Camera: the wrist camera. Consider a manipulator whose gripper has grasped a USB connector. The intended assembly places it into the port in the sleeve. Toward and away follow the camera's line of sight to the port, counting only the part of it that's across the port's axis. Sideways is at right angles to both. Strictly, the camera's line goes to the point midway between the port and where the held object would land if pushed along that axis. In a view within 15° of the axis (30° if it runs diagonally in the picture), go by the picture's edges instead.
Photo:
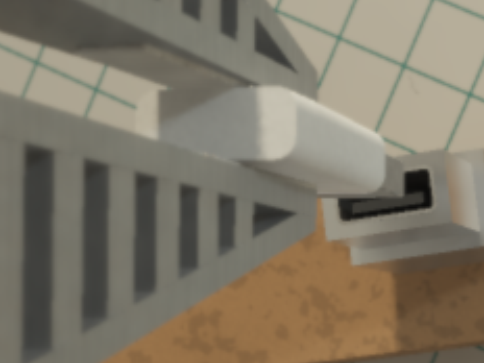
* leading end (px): (357, 180)
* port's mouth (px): (384, 195)
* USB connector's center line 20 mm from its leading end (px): (285, 151)
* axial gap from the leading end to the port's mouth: 6.3 mm
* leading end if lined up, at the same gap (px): (366, 188)
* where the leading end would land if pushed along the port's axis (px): (376, 186)

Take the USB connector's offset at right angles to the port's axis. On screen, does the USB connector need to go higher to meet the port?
No

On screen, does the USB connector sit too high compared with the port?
Yes

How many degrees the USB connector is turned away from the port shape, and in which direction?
7.9° clockwise

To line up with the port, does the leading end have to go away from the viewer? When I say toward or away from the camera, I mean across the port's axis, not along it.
no

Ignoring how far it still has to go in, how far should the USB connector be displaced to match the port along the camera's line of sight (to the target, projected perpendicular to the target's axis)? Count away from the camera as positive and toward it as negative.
-1.4 mm

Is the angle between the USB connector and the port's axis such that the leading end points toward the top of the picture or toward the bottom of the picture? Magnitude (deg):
down, 0.2°
